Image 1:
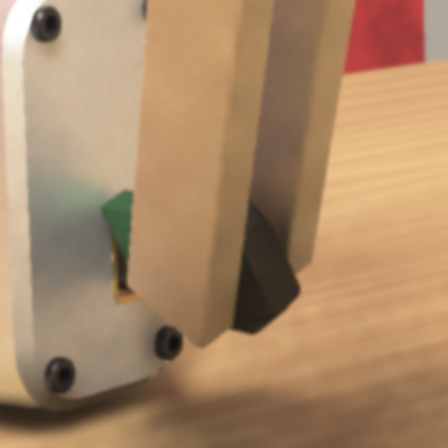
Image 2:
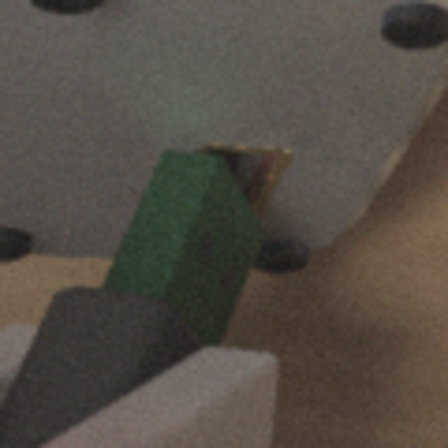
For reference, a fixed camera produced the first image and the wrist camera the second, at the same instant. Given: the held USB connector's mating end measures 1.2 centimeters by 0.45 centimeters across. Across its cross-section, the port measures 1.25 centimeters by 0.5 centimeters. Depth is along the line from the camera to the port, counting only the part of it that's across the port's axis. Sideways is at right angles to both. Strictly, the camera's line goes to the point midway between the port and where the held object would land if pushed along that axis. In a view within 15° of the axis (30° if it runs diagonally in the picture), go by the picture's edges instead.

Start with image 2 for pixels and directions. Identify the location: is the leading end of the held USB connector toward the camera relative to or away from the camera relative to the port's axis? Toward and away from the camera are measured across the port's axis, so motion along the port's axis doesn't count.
toward

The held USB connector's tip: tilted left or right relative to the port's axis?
right

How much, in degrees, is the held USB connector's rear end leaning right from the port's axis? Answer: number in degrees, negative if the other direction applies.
-15

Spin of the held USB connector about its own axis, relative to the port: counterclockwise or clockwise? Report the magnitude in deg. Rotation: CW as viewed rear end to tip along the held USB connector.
counterclockwise, 27°

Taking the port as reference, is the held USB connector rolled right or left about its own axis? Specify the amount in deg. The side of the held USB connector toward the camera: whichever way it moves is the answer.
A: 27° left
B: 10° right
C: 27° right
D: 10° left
A

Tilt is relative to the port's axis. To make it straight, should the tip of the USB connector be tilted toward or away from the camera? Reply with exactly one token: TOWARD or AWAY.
TOWARD

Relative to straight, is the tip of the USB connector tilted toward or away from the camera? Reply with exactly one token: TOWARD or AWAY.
AWAY

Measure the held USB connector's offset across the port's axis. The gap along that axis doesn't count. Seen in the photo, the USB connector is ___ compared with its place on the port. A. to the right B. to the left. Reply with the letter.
B

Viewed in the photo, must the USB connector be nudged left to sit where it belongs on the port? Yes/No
No
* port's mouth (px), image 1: (129, 246)
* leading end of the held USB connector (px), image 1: (130, 236)
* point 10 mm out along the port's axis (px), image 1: (190, 253)
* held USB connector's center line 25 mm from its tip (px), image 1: (248, 261)
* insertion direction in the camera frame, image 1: [-0.85, -0.04, 0.52]
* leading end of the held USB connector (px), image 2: (217, 190)
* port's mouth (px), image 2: (230, 183)
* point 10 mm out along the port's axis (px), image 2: (217, 311)
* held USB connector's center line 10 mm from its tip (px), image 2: (163, 315)
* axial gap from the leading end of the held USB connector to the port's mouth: 1.3 mm
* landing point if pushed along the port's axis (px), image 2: (218, 174)
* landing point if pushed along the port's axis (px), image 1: (123, 236)
